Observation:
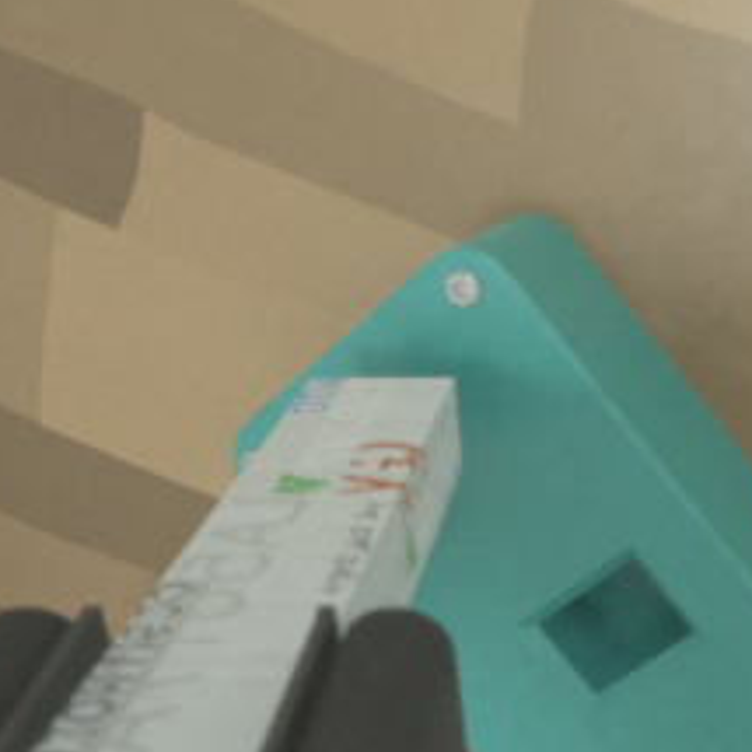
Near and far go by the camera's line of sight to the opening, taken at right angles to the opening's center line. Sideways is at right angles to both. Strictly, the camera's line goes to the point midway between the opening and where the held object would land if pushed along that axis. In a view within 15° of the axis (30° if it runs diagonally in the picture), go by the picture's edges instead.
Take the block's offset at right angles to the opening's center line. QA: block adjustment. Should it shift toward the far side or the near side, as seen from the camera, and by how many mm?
Far side, 7 mm
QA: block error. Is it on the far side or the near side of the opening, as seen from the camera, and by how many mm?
Near side, 7 mm
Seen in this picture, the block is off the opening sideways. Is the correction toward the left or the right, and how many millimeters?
Toward the right, 40 mm
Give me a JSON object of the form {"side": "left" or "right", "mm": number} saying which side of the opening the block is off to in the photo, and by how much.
{"side": "left", "mm": 40}
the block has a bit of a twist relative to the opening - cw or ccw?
cw
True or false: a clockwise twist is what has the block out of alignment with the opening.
True
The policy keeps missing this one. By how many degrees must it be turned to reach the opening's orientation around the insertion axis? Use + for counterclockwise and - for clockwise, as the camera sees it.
40°
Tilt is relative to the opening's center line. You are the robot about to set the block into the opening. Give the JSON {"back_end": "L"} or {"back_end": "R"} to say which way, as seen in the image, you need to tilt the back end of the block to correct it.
{"back_end": "L"}
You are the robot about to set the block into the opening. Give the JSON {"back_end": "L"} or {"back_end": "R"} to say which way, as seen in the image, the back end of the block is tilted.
{"back_end": "R"}
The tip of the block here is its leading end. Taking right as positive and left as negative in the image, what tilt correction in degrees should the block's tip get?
12°
